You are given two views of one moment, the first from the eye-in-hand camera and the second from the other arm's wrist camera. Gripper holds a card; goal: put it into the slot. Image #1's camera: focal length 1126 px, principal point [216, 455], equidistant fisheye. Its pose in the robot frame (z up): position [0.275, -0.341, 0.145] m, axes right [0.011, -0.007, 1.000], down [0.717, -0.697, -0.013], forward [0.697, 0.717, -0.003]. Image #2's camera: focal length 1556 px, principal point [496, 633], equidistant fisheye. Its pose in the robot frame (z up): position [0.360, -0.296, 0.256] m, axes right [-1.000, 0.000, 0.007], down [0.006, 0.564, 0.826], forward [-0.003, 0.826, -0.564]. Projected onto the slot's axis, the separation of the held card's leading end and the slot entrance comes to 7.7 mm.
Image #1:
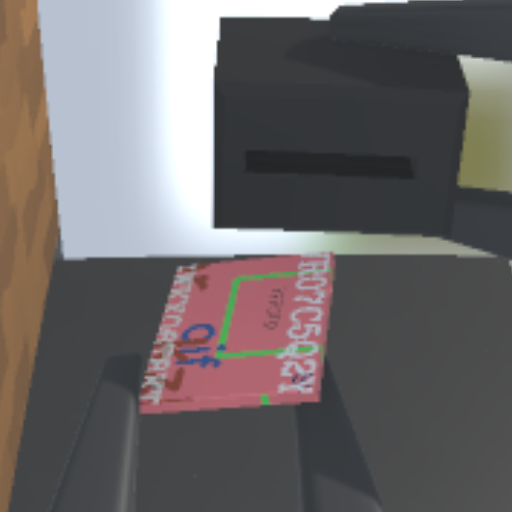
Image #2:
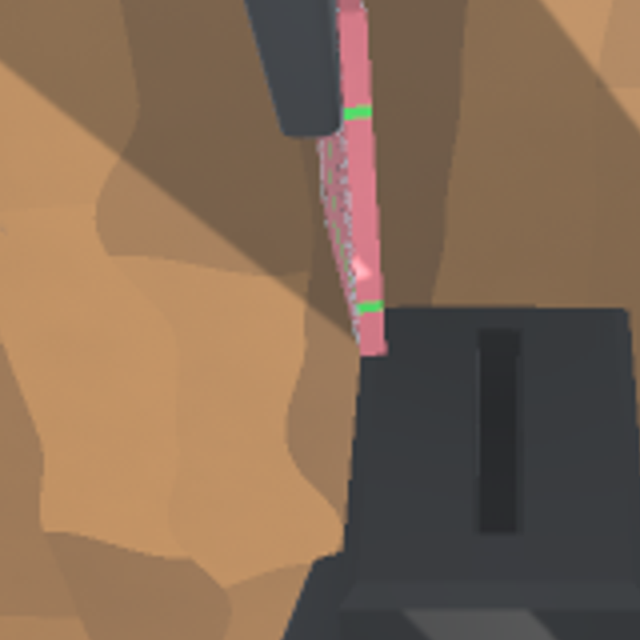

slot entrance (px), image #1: [330, 165]
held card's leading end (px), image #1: [256, 263]
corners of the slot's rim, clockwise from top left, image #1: [245, 151], [417, 158], [414, 180], [244, 173]
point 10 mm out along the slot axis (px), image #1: [333, 199]
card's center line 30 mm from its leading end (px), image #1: [228, 392]
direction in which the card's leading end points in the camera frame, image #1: [0.15, -0.69, 0.71]
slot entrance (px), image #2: [498, 424]
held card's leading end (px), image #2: [352, 281]
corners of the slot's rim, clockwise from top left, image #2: [478, 328], [519, 329], [520, 532], [474, 532]
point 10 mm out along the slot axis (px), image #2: [498, 340]
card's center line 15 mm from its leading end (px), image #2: [342, 136]
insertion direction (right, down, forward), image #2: [0.00, 0.61, 0.79]
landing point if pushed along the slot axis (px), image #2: [358, 343]
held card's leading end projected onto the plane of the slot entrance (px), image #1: [257, 236]
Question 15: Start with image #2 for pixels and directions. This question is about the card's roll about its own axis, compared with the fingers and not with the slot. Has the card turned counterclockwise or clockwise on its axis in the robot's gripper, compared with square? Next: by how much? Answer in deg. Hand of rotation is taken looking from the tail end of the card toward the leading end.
counterclockwise, 13°
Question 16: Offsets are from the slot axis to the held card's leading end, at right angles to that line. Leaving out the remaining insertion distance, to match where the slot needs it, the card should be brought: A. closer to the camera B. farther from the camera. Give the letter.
A
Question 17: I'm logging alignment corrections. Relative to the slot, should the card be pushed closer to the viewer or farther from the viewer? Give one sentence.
It should be pushed closer to the viewer.
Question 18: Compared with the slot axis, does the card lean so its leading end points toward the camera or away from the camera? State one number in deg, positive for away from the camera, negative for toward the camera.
-6
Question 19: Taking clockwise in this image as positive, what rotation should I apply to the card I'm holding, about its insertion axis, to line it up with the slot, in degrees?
+13°
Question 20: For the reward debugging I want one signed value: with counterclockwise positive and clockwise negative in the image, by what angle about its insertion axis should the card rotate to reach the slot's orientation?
-13°
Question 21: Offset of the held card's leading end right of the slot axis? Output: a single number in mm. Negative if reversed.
-12.5
